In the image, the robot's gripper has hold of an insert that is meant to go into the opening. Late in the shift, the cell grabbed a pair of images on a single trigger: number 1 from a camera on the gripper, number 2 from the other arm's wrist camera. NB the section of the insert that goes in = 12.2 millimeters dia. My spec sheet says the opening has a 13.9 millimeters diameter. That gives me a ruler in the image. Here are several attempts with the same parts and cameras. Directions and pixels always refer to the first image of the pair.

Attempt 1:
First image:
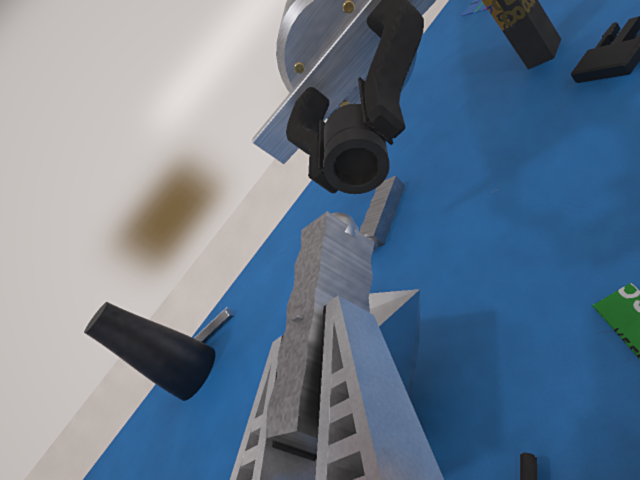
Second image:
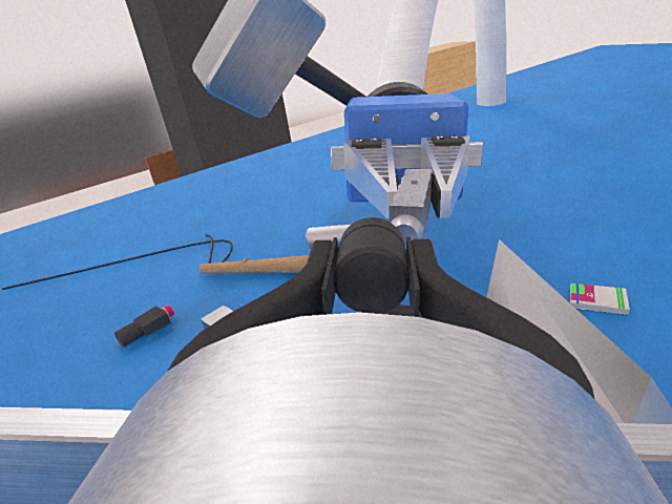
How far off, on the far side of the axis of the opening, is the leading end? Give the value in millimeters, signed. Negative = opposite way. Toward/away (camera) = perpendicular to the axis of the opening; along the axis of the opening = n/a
9

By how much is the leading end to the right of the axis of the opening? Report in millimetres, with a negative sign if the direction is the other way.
-6
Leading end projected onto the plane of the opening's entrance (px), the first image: (338, 192)
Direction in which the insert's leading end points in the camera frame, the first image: [0.12, -0.77, 0.63]
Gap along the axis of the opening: 15 mm

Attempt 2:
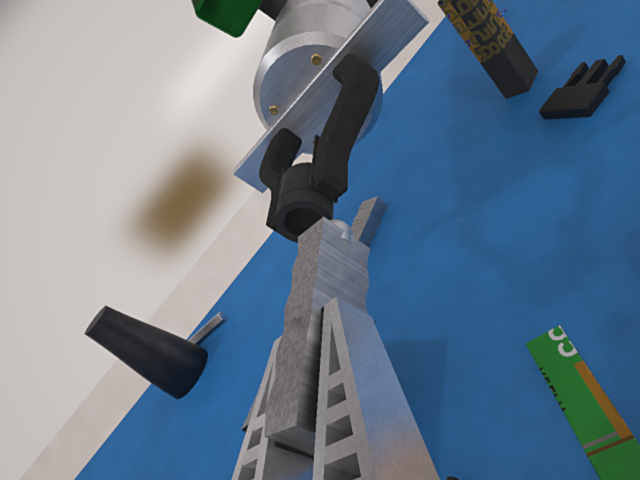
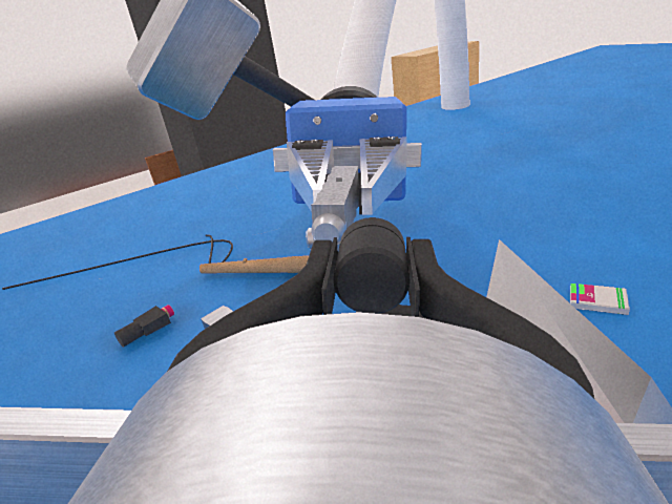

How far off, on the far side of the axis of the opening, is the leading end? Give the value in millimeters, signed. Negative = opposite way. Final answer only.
-12

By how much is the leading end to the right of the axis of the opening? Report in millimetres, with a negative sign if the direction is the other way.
11
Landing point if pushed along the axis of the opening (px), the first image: (336, 199)
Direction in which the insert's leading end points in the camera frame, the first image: [0.11, -0.72, 0.69]
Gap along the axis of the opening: 15 mm

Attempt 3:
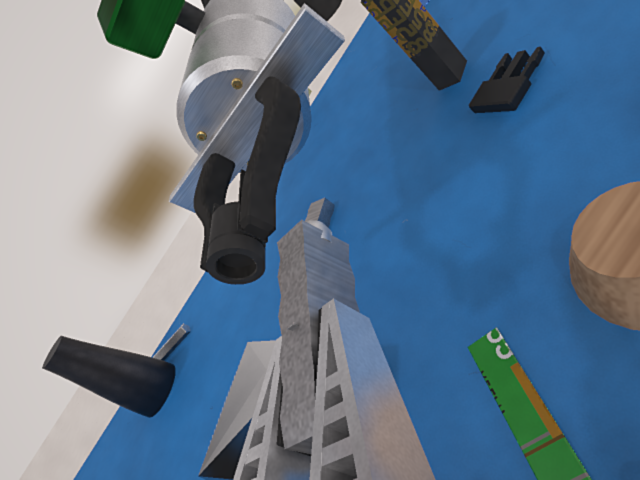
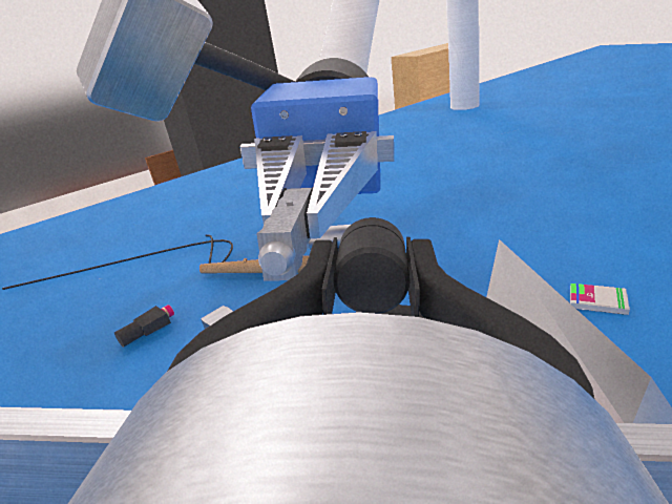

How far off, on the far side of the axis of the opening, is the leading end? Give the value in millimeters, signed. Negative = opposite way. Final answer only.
-23

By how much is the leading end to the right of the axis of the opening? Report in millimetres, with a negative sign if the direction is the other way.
25
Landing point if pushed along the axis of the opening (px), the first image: (311, 219)
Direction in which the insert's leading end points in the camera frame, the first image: [-0.07, -0.74, 0.67]
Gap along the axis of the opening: 5 mm
